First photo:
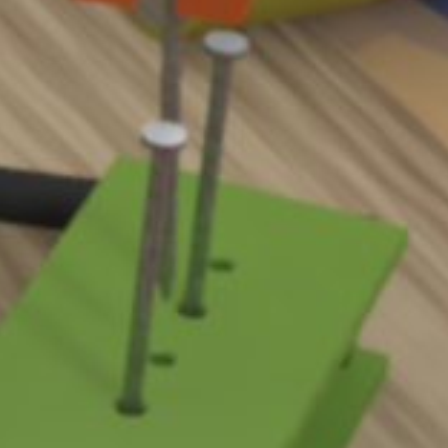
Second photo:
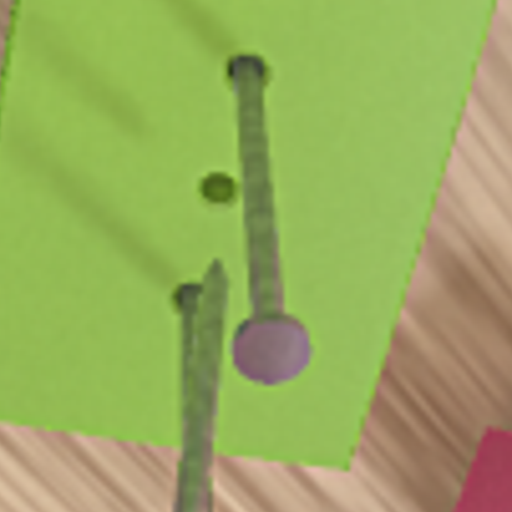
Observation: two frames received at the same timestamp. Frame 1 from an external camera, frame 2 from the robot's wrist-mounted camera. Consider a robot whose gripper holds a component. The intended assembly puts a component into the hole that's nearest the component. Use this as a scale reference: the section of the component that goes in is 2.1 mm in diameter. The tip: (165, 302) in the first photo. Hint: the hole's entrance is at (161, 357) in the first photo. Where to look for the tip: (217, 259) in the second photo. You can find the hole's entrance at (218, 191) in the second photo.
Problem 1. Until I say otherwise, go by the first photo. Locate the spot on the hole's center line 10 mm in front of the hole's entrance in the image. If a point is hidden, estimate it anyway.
(171, 277)
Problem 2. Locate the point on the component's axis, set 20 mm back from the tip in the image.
(169, 133)
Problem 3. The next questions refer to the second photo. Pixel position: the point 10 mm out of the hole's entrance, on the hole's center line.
(222, 268)
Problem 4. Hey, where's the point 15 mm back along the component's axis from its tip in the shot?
(203, 384)
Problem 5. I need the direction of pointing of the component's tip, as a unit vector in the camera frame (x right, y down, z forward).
[0.09, -0.43, 0.90]
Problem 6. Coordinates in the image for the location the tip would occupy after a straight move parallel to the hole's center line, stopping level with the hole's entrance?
(214, 203)
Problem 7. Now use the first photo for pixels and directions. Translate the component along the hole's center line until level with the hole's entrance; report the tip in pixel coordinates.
(157, 362)
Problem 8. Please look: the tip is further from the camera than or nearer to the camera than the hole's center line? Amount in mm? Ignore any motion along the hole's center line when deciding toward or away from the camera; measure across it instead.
1 mm nearer
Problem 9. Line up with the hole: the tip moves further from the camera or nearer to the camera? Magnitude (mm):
1 mm further
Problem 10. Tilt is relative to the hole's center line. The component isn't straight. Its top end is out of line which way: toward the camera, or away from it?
away
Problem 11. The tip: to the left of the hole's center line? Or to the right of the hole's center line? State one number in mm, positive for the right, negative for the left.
0
